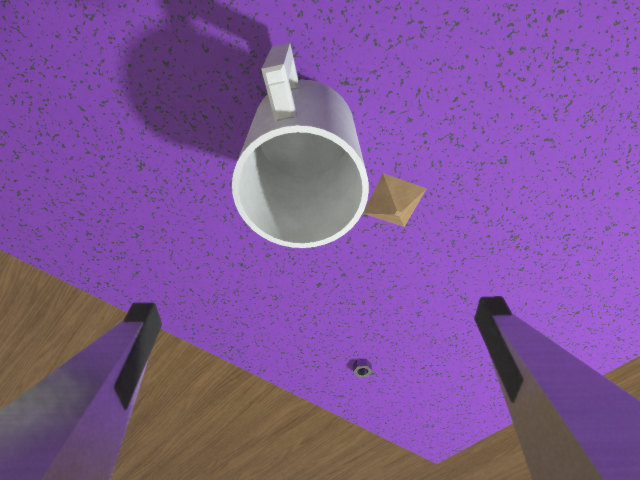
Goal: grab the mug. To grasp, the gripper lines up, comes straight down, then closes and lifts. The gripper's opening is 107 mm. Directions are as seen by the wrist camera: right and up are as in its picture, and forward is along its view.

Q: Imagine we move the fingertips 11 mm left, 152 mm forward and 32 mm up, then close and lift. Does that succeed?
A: No

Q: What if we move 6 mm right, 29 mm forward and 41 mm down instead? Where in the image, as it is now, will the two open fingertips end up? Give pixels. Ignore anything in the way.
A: (201, 402) and (463, 397)

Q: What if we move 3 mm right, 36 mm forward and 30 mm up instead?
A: (199, 227) and (450, 223)

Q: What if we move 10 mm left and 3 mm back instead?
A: (125, 315) and (449, 309)

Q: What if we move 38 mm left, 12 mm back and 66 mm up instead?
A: (19, 107) and (366, 101)

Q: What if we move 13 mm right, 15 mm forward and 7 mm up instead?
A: (210, 287) and (495, 282)

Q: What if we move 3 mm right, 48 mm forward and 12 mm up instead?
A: (208, 268) and (443, 264)

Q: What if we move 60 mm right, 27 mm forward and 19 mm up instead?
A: (335, 255) and (599, 250)

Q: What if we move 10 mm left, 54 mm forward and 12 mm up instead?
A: (184, 267) and (412, 263)
